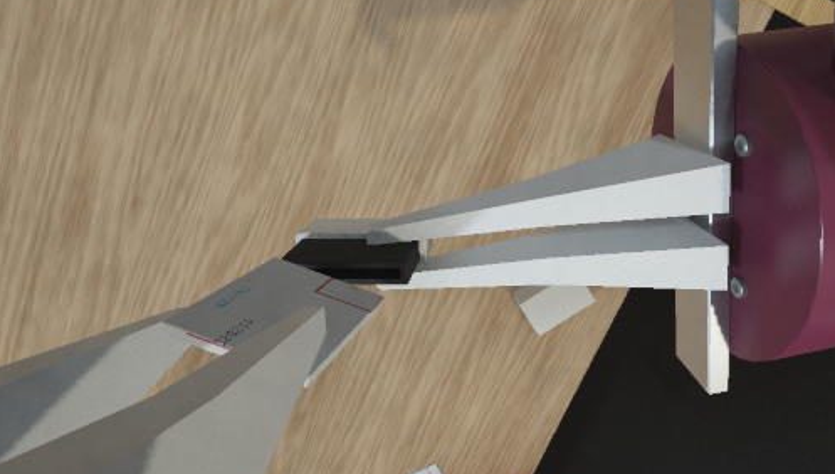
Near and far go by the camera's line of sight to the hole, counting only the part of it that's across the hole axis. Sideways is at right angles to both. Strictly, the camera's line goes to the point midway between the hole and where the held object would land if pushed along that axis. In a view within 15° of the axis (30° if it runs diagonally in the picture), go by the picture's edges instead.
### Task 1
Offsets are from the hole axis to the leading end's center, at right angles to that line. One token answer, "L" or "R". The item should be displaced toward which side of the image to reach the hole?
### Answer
R
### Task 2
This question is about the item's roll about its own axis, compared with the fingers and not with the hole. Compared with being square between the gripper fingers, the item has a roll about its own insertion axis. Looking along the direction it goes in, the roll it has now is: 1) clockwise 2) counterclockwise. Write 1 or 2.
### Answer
1
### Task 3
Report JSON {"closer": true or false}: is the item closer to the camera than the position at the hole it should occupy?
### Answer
{"closer": false}
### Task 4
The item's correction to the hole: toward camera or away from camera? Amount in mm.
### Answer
Toward camera, 1.3 mm.
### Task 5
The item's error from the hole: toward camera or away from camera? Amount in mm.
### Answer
Away from camera, 1.3 mm.
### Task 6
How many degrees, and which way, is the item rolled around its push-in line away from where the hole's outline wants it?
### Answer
19° clockwise.
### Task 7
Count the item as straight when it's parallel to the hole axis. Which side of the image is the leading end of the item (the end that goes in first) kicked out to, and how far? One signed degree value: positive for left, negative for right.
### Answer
-8°
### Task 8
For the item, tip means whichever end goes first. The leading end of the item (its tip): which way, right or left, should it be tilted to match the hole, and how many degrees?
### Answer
Left, 8°
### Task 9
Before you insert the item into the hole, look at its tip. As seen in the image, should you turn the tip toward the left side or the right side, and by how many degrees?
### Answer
The left side, 8 degrees
